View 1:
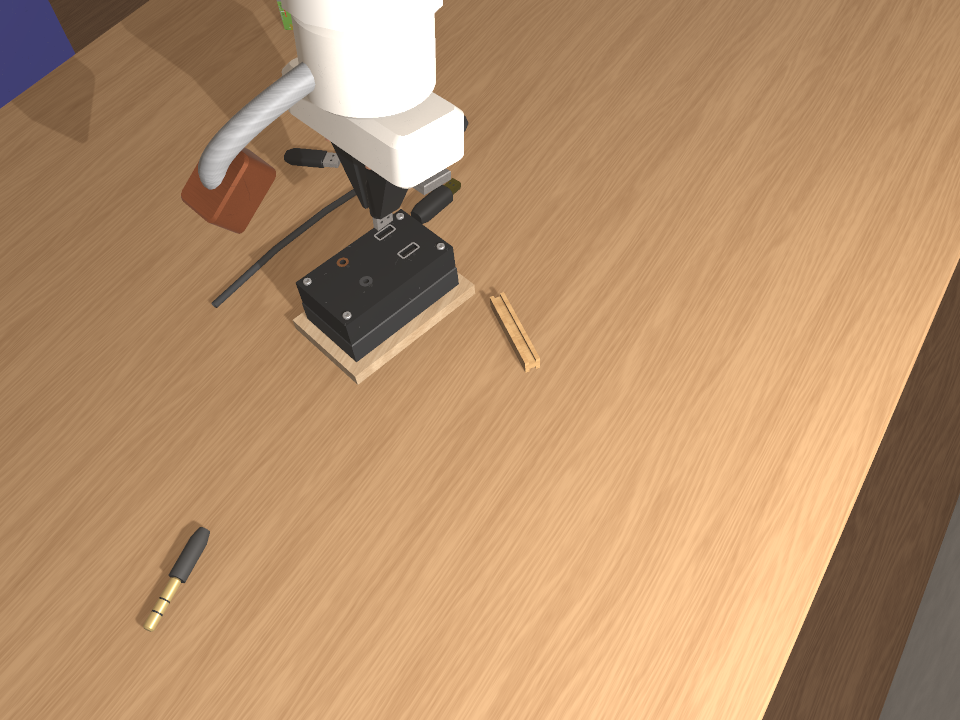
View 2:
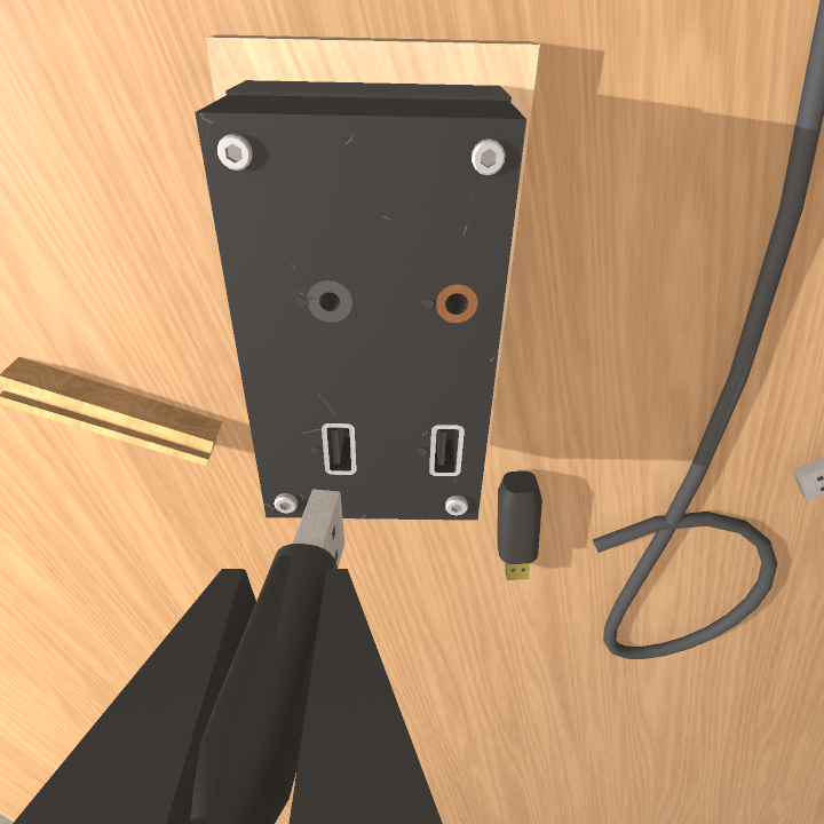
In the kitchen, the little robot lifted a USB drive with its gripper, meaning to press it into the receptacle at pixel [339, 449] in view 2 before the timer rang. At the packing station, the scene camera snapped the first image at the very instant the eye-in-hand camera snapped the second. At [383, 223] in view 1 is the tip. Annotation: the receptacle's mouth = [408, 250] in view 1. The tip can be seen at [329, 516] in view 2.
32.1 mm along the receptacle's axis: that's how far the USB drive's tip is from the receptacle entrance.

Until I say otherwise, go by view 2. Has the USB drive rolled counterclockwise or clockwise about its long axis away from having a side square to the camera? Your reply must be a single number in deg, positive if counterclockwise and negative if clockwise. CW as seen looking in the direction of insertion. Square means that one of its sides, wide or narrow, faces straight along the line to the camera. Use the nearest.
17.1
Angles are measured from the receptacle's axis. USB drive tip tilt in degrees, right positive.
7.1
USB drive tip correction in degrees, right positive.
-7.1
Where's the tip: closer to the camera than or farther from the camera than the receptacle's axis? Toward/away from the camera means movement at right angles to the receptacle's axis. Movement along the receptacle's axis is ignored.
closer
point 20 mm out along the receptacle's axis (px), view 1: [404, 228]
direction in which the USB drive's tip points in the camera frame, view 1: [-0.01, 0.51, 0.86]
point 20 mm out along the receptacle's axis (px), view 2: [329, 516]
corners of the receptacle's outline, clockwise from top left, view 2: [326, 427], [349, 427], [351, 471], [330, 470]
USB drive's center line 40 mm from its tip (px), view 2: [239, 791]
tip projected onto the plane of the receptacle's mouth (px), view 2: [347, 402]
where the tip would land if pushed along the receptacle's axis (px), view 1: [391, 259]
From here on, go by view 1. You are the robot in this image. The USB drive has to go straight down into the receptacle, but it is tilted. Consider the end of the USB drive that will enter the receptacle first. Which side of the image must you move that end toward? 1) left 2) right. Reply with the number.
2
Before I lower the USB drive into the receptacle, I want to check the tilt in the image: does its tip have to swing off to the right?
Yes
